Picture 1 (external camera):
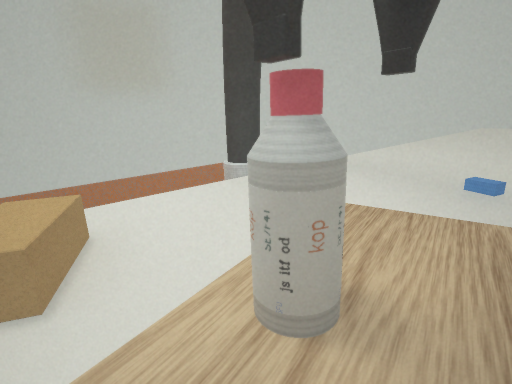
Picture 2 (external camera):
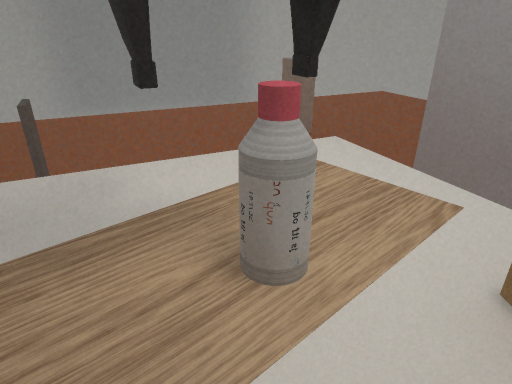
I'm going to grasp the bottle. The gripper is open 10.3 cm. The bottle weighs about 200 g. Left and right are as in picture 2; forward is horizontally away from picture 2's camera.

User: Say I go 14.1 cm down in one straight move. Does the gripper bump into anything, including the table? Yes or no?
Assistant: Yes
